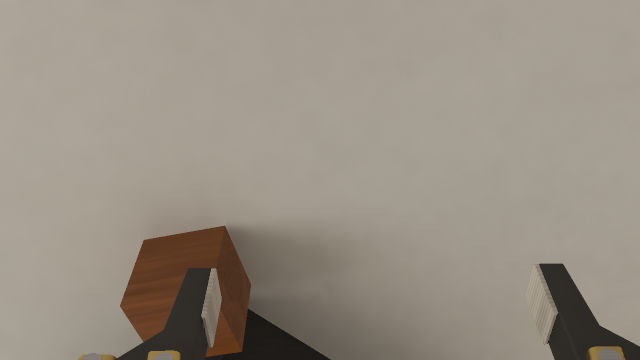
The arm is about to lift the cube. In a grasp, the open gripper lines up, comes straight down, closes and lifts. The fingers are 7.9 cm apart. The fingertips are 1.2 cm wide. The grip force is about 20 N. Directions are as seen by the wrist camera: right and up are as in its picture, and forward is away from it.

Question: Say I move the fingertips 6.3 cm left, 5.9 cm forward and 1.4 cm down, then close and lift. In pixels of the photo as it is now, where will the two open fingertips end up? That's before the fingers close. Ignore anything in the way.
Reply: (70, 294) and (291, 291)

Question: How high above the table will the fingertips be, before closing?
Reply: 1.7 cm

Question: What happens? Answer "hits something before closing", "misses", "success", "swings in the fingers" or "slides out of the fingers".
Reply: success
